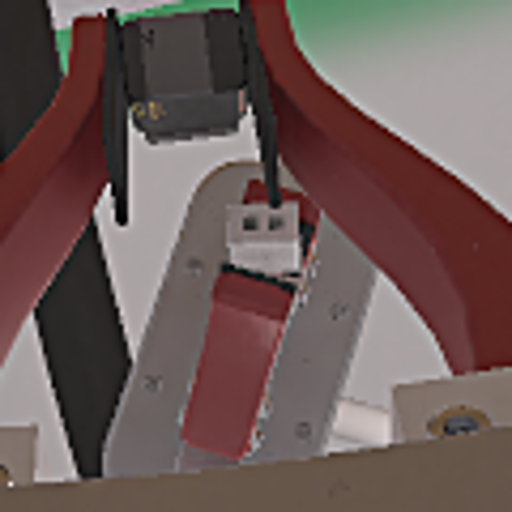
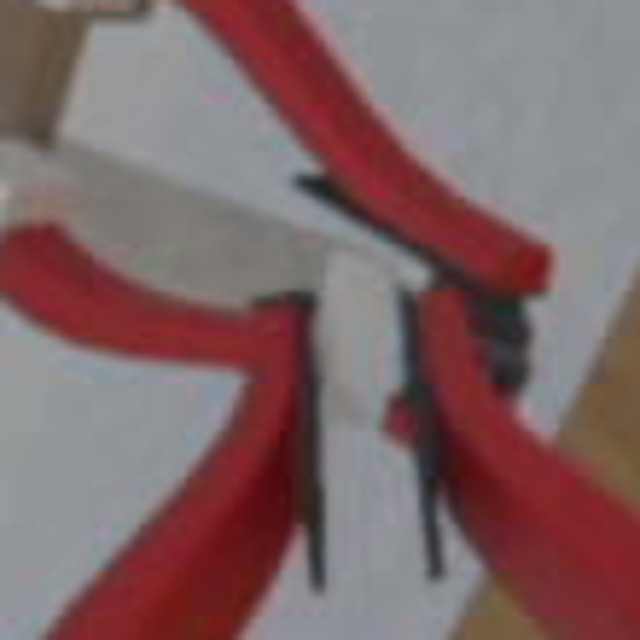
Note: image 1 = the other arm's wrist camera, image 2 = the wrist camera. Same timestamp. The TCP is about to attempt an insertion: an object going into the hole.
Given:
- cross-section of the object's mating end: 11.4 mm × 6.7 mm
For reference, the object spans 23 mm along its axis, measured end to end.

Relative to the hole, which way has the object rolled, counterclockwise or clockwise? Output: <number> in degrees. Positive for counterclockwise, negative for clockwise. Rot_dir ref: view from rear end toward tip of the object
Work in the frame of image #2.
6
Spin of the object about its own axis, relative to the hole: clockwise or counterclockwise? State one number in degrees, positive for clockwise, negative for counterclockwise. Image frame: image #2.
-6
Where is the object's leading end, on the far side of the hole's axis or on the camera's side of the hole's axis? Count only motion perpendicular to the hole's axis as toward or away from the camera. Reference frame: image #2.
camera's side
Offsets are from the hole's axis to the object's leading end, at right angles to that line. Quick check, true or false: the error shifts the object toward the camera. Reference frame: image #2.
True
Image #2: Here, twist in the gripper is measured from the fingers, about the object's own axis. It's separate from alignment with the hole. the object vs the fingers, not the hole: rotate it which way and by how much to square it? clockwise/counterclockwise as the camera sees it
counterclockwise, 19°
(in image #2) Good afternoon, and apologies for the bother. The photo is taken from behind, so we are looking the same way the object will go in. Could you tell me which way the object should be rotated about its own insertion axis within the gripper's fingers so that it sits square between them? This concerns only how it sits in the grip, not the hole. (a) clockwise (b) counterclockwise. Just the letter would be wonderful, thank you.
b
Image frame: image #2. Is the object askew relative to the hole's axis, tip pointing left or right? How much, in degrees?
left, 1 deg
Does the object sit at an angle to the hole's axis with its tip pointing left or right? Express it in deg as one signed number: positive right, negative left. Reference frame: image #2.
-1
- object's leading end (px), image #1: [263, 222]
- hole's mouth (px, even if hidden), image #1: [189, 110]
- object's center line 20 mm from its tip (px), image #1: [265, 251]
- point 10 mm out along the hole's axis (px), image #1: [191, 130]
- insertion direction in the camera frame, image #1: [0.00, -0.47, -0.88]
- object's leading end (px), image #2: [350, 296]
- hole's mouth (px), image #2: [475, 406]
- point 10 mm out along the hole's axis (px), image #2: [484, 444]
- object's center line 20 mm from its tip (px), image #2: [359, 362]
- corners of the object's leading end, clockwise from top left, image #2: [334, 247], [388, 259], [365, 343], [313, 332]
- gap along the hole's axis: 1 mm
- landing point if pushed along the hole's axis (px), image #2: [350, 294]
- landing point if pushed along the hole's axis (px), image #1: [263, 221]
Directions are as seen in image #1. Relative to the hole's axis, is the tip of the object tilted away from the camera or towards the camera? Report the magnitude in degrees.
0 deg
